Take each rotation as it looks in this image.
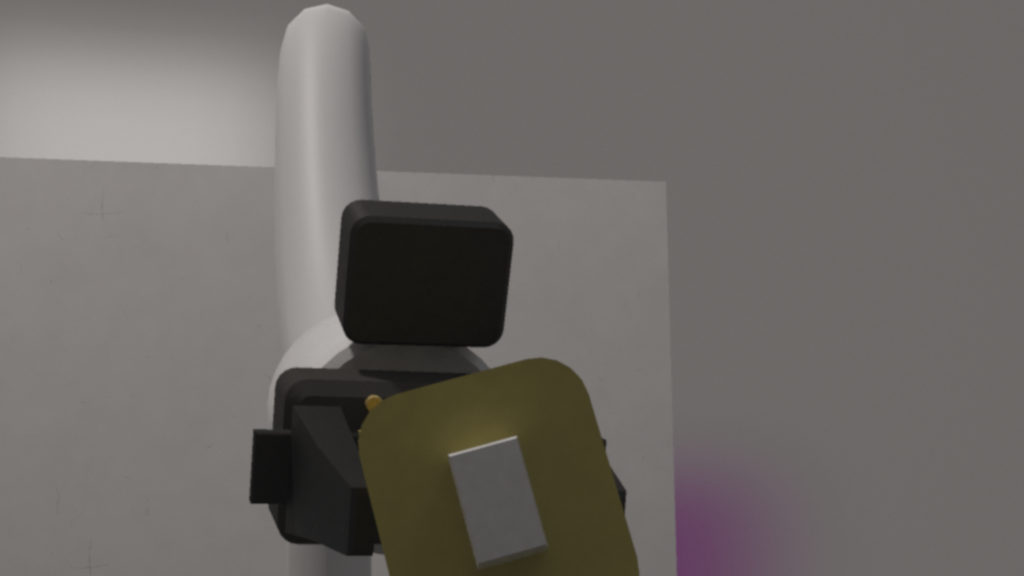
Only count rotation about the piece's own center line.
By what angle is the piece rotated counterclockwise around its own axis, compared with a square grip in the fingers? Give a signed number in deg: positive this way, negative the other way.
14
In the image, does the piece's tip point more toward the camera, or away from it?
Toward
